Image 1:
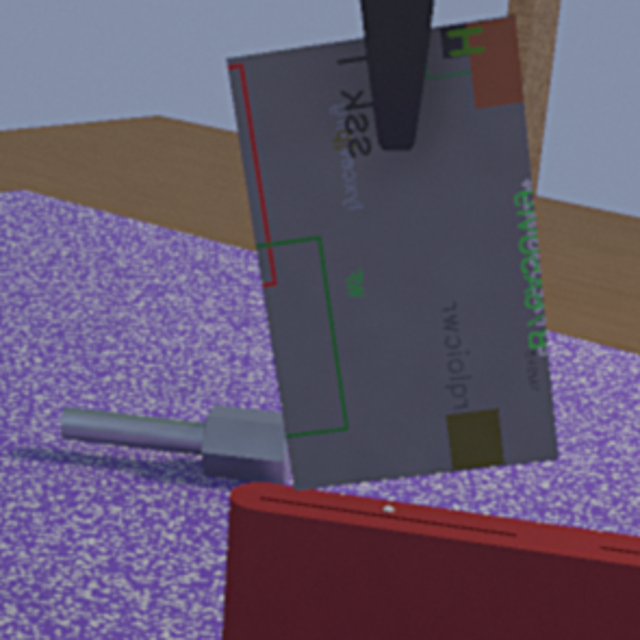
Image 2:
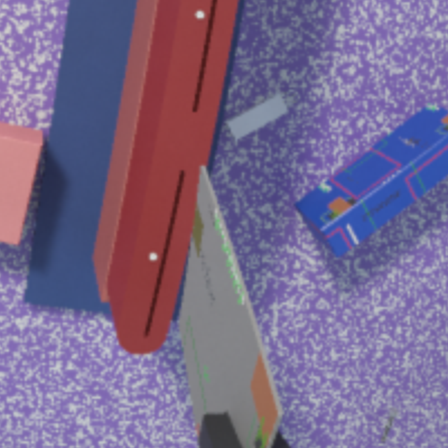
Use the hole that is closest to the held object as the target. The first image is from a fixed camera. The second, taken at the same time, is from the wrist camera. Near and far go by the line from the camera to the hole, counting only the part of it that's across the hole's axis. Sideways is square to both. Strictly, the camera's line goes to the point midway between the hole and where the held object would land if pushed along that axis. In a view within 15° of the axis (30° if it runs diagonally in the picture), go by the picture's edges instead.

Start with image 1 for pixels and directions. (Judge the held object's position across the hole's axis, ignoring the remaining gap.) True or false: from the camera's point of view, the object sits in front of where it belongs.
True
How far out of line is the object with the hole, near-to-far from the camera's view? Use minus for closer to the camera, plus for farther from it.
-5 mm
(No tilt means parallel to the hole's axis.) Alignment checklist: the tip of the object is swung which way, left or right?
right
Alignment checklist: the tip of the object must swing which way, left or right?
left
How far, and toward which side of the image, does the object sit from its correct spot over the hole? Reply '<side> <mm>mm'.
right 7mm
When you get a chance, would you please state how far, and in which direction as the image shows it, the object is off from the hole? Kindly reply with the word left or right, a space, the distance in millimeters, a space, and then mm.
right 7 mm
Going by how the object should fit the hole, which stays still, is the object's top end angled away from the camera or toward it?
The top end is angled 2 degrees away from the camera.
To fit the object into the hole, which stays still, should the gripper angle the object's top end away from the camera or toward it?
Angle the top end 2 degrees toward the camera.
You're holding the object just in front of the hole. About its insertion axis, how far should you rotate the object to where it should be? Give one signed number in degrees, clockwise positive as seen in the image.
+8°
